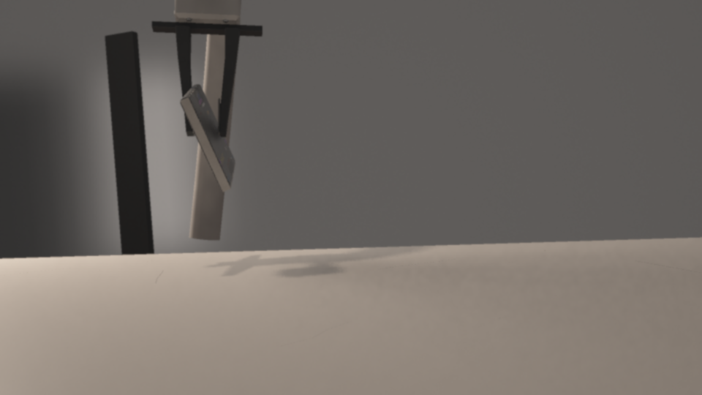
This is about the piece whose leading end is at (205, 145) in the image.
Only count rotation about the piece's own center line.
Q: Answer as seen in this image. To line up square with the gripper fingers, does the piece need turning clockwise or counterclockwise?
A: clockwise
